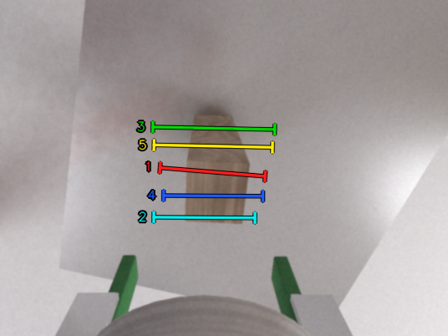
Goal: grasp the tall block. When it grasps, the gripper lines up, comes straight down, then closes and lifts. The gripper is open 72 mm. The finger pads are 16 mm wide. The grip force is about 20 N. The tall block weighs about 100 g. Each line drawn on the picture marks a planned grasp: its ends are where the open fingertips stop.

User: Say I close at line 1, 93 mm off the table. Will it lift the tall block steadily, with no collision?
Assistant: Yes
